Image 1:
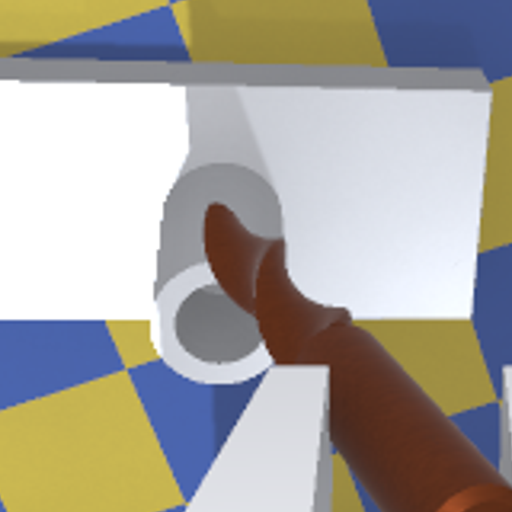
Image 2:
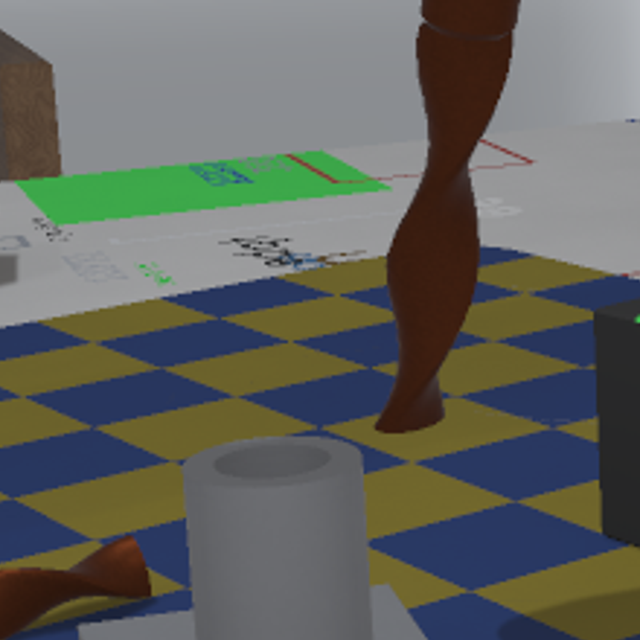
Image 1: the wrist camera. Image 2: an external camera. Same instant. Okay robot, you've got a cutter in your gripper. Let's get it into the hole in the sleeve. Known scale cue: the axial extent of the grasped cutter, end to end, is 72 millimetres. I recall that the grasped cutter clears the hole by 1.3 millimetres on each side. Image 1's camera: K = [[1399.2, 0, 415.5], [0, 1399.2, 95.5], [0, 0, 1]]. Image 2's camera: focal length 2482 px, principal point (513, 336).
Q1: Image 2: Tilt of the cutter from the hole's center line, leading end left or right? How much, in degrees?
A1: 10° left

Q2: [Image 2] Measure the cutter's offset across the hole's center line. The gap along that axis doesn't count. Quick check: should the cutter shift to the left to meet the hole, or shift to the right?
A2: It should shift to the left.

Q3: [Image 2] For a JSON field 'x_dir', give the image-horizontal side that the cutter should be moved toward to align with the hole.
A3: left

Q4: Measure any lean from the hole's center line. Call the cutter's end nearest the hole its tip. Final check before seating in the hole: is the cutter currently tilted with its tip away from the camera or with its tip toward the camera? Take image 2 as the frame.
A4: It is tilted with its tip 13° away from the camera.

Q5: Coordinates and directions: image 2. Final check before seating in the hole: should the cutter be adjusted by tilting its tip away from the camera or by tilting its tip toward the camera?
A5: It should be adjusted by tilting its tip 13° toward the camera.

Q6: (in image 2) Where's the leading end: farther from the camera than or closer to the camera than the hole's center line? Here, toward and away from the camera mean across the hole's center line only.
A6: farther

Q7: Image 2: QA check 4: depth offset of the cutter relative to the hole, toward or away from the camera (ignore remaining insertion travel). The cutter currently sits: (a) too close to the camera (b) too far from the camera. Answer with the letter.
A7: b
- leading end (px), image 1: (227, 232)
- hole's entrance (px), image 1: (221, 323)
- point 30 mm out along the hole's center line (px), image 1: (219, 470)
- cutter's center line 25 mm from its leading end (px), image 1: (289, 308)
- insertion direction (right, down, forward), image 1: [-0.13, -0.34, 0.93]
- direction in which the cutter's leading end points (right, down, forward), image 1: [-0.37, -0.22, 0.90]
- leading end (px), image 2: (410, 420)
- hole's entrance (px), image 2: (272, 461)
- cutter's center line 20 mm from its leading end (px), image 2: (437, 230)
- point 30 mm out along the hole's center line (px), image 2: (250, 148)
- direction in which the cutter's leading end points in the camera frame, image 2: [-0.15, 0.89, 0.42]
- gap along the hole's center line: 2.5 mm
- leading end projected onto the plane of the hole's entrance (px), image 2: (411, 446)
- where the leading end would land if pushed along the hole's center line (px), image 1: (227, 223)
